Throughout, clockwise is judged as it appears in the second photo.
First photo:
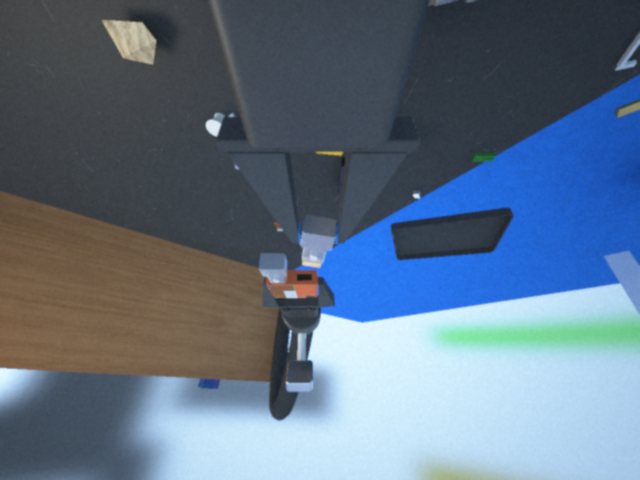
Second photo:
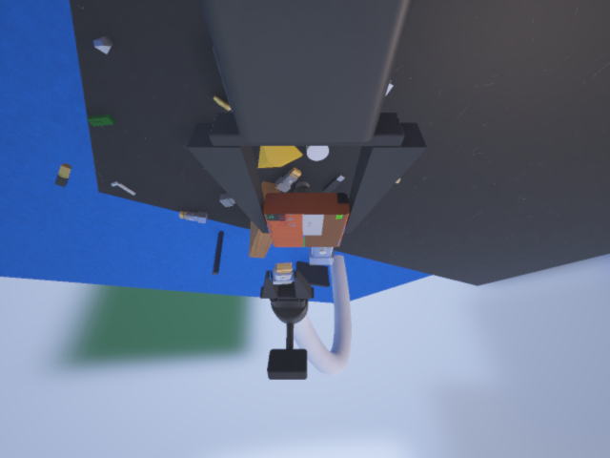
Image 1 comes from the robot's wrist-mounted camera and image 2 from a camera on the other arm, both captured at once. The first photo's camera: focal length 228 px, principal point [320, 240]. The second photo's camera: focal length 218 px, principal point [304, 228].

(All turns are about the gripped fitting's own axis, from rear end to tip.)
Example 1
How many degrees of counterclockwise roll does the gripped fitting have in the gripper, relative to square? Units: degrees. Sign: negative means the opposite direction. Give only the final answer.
+5.7
